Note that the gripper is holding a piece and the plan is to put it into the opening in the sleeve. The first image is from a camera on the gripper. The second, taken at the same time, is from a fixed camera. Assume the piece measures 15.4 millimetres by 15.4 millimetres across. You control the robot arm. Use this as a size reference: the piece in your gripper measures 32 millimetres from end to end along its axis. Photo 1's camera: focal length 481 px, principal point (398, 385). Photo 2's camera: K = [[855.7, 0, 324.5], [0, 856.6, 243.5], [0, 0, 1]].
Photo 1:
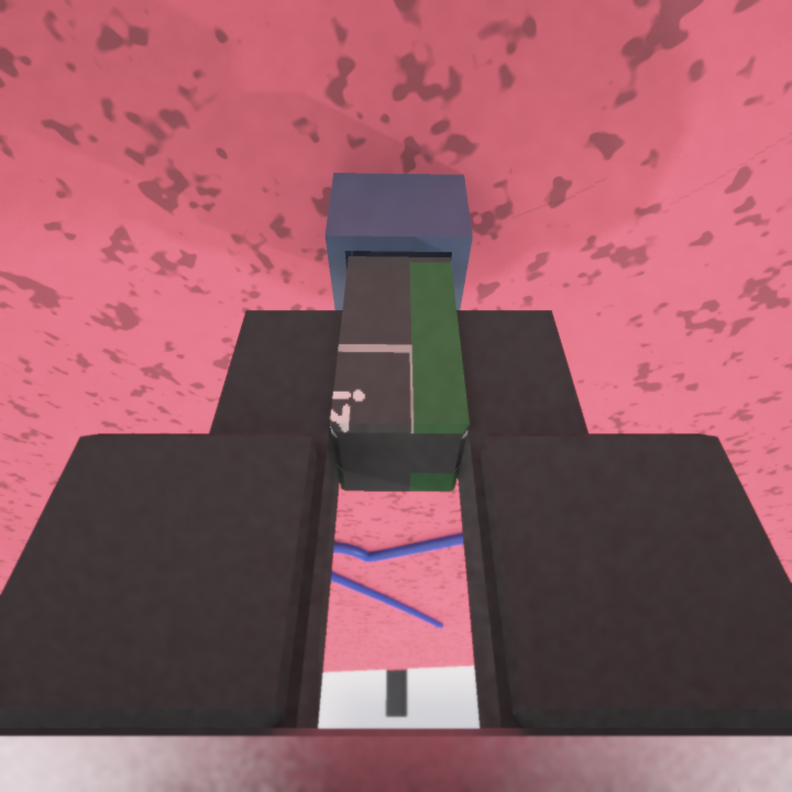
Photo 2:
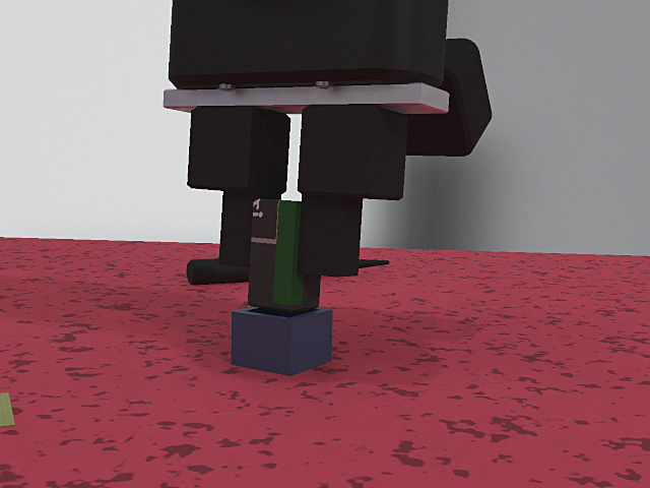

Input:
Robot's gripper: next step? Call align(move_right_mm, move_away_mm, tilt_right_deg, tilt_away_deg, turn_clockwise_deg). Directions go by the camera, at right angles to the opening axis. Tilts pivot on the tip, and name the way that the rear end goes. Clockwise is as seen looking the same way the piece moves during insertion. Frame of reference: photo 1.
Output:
align(-0.1, 0.1, 0, 5, 0)
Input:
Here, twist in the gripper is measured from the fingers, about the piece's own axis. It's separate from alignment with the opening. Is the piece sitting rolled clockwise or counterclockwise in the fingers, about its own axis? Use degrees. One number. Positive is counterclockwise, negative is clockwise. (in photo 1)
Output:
-0.9
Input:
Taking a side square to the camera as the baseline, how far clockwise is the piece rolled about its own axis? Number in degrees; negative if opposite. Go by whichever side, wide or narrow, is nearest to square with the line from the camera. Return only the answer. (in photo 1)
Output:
+0.9
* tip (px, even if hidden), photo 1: (398, 293)
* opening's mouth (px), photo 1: (397, 290)
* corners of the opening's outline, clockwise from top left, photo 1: (344, 250), (452, 252), (442, 324), (351, 323)
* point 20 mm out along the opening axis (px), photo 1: (397, 390)
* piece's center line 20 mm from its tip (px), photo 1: (398, 387)
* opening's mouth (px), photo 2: (282, 310)
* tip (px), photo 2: (283, 307)
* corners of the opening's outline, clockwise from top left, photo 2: (244, 311), (276, 303), (320, 309), (289, 317)
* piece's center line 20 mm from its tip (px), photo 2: (287, 241)
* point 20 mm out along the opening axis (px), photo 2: (283, 244)
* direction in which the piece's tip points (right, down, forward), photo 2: [-0.06, 1.00, 0.04]
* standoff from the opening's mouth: 0.8 mm
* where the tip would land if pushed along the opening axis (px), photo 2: (283, 310)
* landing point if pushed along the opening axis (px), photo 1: (398, 290)
